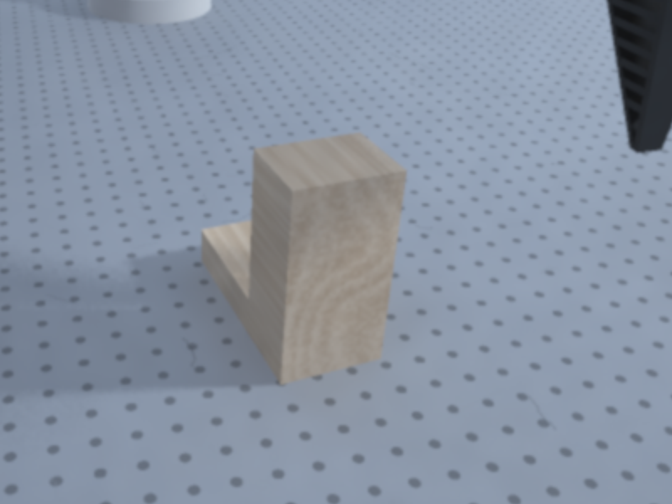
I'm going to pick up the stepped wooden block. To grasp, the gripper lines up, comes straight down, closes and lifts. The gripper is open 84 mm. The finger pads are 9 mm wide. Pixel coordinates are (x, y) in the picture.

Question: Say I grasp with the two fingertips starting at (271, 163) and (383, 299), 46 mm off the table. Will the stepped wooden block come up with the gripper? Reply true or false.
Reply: true
